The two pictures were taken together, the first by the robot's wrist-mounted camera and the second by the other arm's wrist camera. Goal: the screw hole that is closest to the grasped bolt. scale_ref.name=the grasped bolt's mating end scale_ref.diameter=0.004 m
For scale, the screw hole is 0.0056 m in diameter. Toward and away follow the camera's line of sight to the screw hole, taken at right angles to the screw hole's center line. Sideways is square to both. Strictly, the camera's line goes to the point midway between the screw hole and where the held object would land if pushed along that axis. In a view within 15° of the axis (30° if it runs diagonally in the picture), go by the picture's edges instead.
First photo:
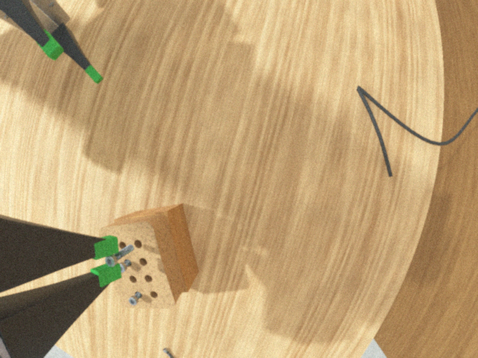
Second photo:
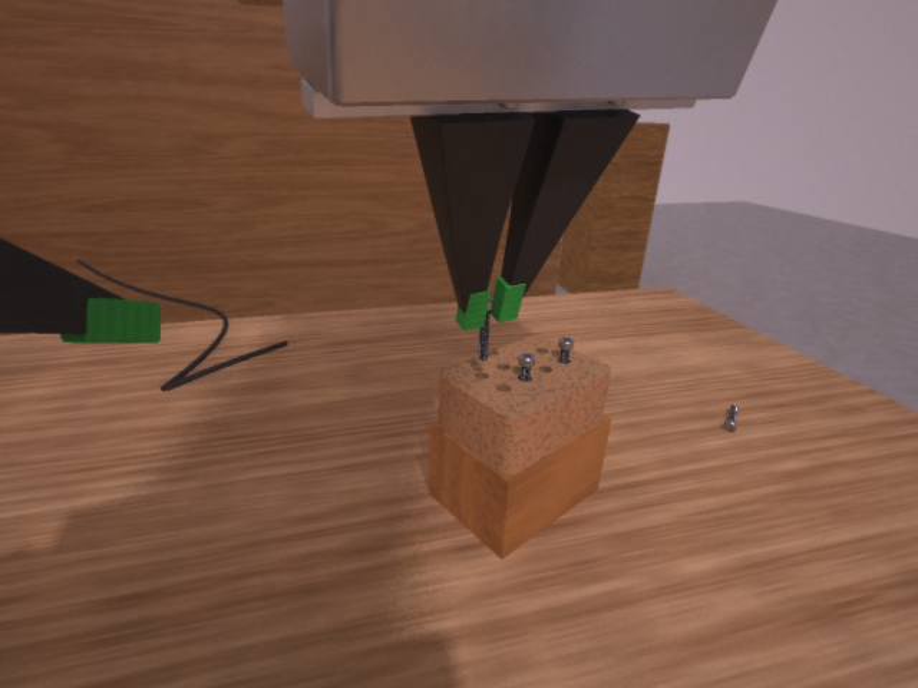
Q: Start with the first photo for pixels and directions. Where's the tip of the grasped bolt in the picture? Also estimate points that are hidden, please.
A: (131, 247)
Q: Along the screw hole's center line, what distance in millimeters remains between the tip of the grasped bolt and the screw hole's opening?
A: 8 mm
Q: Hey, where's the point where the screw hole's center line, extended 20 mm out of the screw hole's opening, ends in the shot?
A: (122, 254)
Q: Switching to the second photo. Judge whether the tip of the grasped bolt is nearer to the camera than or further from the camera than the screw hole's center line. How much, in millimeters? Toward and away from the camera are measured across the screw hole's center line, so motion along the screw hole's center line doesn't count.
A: Nearer, 1 mm
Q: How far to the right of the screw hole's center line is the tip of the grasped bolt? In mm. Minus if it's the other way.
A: 0
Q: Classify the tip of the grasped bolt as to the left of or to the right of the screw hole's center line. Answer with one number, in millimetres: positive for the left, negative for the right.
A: 0
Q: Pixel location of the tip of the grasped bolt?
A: (482, 359)
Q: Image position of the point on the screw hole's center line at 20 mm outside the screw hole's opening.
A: (484, 329)
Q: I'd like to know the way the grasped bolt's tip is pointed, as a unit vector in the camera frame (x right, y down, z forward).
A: [-0.01, 0.90, 0.44]
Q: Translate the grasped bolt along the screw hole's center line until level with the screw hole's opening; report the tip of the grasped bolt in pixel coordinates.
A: (481, 376)
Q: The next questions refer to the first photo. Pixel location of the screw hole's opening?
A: (138, 244)
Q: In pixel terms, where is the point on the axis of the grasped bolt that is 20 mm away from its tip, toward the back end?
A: (114, 258)
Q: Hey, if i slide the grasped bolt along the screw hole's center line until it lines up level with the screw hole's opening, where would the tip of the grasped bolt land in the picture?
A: (137, 243)
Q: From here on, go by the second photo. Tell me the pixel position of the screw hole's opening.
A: (481, 375)
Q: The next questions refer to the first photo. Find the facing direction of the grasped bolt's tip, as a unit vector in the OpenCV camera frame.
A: [0.05, -0.04, 1.00]
